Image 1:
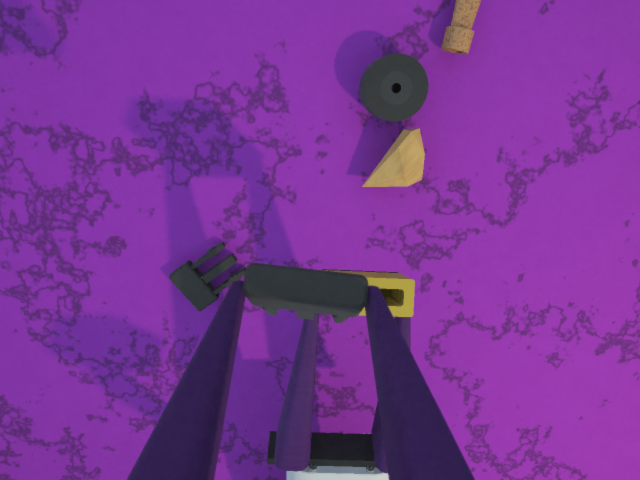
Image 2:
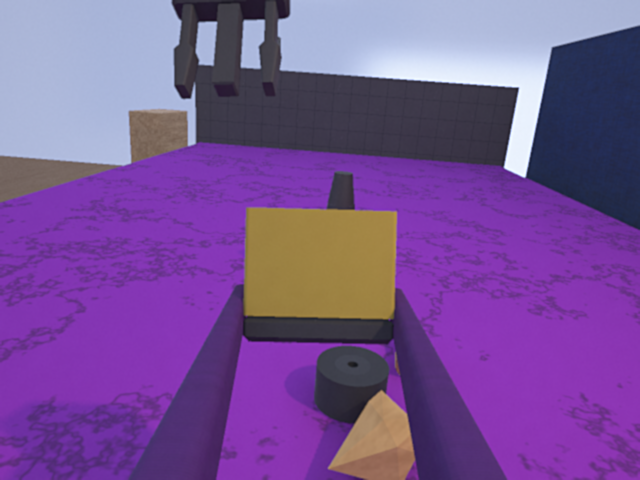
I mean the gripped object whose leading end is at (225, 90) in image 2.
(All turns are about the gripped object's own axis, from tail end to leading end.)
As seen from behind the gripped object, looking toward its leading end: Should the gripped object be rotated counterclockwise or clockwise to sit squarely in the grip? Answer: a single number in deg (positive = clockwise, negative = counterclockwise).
-5
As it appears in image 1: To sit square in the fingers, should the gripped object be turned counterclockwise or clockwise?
Counterclockwise
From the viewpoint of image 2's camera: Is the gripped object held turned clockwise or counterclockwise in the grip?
Counterclockwise
